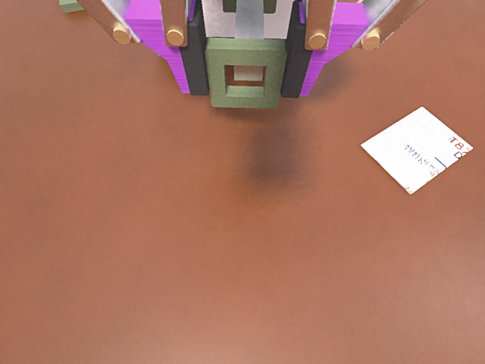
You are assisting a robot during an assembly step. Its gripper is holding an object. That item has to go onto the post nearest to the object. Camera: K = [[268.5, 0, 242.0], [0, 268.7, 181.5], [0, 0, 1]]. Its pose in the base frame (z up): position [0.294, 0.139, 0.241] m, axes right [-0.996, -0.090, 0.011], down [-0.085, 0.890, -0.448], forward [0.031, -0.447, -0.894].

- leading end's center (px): (245, 71)
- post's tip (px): (248, 69)
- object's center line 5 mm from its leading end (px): (245, 80)
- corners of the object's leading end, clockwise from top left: (205, 36), (286, 39), (276, 97), (212, 96)
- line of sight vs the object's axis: 41°
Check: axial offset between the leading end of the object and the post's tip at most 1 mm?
yes
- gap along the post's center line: 0.2 mm
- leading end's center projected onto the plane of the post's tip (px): (245, 70)
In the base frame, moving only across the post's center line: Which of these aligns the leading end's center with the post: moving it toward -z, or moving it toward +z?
+z
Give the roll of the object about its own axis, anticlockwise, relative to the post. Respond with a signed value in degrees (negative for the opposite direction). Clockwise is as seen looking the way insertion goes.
0
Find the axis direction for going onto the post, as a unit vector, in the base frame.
[0.07, -1.00, 0.00]
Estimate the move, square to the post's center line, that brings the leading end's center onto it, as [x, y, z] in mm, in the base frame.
[-1.1, -0.1, 0.8]
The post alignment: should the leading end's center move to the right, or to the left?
right
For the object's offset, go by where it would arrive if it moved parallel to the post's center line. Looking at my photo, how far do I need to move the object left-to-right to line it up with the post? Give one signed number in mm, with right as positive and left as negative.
+1.1 mm
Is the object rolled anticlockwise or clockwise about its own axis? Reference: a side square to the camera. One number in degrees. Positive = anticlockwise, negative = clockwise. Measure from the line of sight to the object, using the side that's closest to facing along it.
0
